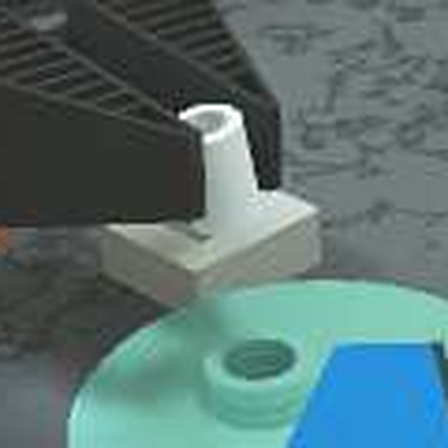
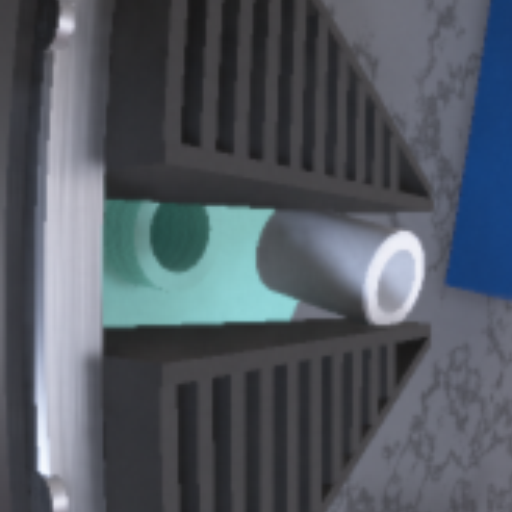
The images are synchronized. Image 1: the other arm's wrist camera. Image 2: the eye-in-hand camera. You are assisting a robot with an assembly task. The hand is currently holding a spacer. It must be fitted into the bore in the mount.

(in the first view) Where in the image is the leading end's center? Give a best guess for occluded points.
[225, 213]
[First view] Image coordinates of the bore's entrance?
[259, 359]
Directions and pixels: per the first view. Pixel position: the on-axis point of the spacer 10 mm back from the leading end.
[212, 162]
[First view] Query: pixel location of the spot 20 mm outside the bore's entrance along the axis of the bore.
[247, 253]
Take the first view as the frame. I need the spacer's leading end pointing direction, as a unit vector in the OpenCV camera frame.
[0.22, 0.87, 0.44]
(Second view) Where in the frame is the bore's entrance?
[180, 232]
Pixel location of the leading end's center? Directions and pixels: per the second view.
[288, 247]
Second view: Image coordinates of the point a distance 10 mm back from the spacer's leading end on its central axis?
[348, 266]
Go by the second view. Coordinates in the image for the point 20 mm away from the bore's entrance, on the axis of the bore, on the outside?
[278, 244]
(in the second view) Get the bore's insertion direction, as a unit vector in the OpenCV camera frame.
[-0.83, -0.12, 0.54]
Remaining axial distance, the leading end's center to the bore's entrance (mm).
25.7 mm
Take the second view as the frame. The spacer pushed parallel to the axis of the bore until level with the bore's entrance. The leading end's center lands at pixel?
[158, 230]
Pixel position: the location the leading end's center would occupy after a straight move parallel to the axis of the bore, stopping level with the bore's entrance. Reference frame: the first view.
[240, 349]
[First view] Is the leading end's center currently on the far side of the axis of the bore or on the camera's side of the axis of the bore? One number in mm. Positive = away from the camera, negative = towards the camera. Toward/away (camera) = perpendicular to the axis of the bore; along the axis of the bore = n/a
3.5
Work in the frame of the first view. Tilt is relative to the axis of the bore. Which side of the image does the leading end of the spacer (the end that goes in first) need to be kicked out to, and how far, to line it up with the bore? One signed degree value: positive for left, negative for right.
6°
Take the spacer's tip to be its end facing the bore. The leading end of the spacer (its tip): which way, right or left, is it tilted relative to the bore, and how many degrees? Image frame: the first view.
Right, 6°
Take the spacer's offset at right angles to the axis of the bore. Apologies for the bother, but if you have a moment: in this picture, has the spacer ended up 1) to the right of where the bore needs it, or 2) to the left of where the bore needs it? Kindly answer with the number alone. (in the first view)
2
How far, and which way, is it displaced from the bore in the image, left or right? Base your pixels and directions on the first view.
2.9 mm left
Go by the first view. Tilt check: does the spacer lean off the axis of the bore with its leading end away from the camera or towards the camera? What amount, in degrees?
5° away
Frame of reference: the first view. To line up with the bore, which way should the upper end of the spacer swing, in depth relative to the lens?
Away from the lens
